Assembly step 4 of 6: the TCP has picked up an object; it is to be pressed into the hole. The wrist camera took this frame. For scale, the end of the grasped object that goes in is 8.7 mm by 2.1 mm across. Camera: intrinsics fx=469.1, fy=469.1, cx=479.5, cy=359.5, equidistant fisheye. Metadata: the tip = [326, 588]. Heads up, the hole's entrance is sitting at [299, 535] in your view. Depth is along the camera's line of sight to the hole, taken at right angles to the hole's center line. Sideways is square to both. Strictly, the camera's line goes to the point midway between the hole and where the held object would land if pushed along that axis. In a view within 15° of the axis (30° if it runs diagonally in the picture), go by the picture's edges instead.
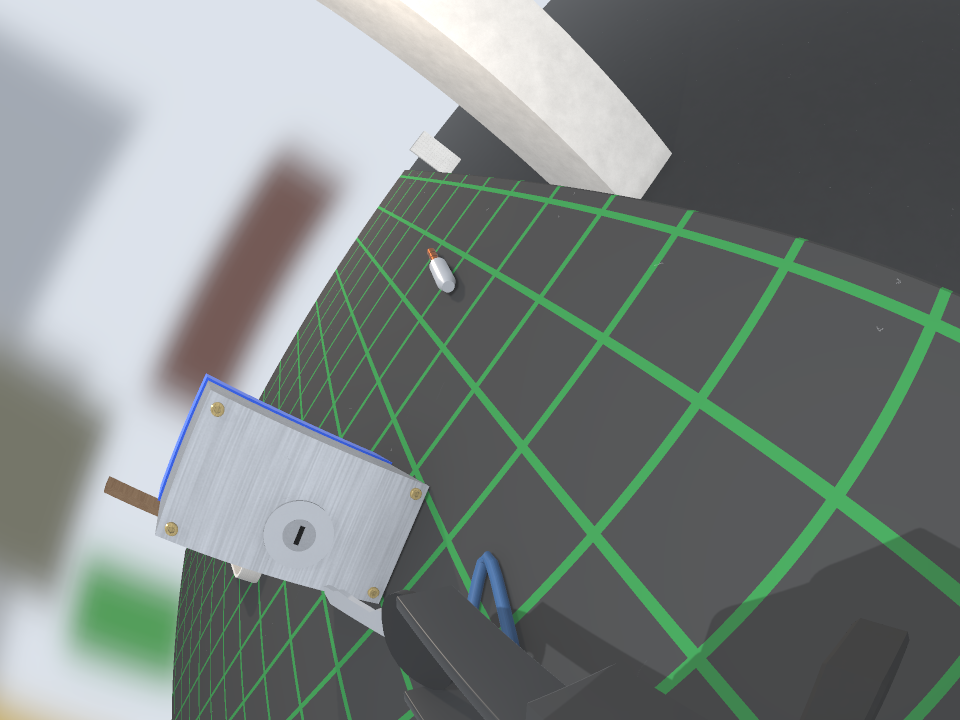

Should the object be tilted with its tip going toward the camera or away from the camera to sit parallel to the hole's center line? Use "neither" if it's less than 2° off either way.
neither
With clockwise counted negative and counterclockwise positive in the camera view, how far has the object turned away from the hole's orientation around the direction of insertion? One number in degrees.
+27°
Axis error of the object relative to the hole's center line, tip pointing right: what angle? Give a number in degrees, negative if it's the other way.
-15
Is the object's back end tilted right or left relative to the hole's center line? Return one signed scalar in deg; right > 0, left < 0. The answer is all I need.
15
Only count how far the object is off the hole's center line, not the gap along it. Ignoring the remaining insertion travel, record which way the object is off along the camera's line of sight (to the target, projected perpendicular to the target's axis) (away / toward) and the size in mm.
Away, 1.9 mm
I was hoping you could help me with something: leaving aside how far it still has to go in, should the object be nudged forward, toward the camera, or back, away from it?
forward
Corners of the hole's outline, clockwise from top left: [300, 525], [305, 527], [298, 545], [293, 543]
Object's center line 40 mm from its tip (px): [400, 630]
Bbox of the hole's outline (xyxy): [293, 525, 305, 545]
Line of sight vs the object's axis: 35°
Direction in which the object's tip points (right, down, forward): [-0.74, 0.07, 0.67]
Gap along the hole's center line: 43.0 mm
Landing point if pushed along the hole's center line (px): [297, 541]
